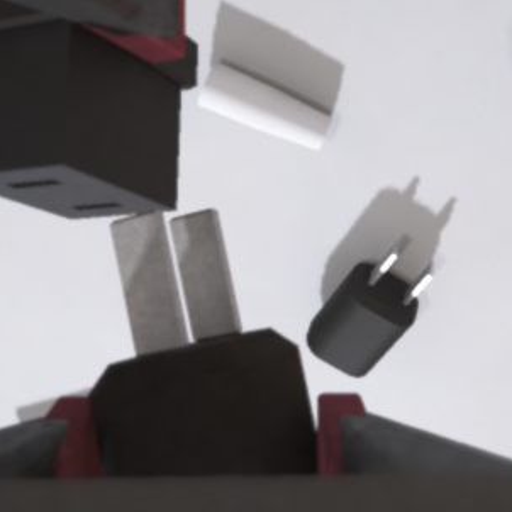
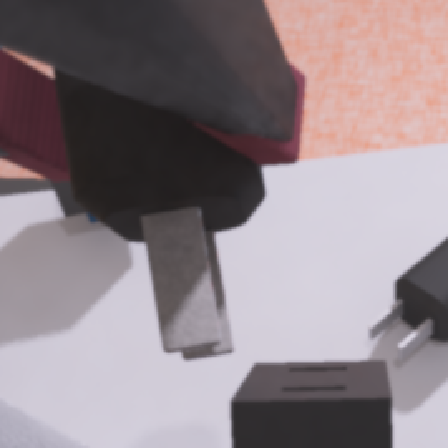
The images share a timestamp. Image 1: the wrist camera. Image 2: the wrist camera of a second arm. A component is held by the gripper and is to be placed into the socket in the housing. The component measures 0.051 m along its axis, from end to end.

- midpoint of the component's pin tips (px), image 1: [165, 214]
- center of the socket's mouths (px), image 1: [67, 195]
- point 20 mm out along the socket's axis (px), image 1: [57, 360]
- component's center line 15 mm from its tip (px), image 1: [191, 339]
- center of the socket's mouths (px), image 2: [316, 378]
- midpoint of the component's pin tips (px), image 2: [201, 353]
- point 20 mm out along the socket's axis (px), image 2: [310, 202]
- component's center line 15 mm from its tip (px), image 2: [180, 227]
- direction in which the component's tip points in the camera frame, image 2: [0.17, 0.98, -0.05]
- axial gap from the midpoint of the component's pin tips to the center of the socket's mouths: 3.0 mm
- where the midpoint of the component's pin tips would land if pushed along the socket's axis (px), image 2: [202, 378]
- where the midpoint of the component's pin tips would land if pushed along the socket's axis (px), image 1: [166, 189]
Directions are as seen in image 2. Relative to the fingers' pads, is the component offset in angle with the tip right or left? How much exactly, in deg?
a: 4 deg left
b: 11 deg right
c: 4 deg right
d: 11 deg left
b
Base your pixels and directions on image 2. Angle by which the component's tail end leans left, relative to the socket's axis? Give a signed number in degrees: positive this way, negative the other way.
7
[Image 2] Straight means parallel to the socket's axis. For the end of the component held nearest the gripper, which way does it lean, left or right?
left
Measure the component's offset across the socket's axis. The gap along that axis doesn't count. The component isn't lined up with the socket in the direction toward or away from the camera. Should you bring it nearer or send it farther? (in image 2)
Nearer
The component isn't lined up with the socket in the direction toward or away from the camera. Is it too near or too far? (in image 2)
Too far
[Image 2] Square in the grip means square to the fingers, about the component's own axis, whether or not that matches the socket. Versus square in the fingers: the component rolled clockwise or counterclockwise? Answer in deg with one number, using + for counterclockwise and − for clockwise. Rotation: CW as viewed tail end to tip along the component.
27
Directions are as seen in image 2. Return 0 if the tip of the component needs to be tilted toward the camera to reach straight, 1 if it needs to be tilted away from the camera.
1
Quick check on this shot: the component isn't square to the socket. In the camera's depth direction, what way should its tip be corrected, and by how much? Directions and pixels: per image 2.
Away from the camera, 13°
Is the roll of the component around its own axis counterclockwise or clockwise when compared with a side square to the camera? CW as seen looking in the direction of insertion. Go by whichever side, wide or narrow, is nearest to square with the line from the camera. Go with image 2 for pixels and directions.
clockwise
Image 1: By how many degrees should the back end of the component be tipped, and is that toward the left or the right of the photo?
14°, toward the left.
